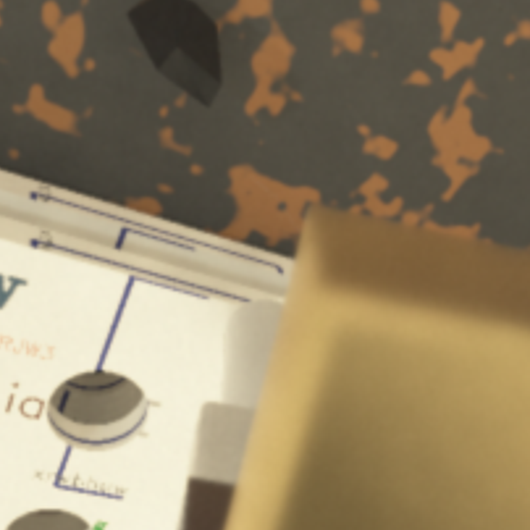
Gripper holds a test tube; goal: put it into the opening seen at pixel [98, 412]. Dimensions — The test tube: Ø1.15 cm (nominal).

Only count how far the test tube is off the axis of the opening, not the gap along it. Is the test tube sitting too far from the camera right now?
No

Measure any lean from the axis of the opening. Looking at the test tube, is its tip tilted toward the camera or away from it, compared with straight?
away

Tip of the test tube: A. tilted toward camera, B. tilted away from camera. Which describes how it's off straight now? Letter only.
B

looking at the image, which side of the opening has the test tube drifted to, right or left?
right

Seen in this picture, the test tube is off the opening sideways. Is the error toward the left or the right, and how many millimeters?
Toward the right, 26.4 mm

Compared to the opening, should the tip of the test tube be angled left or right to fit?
Left.

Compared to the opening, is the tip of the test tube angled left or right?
Right.

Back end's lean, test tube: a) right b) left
b
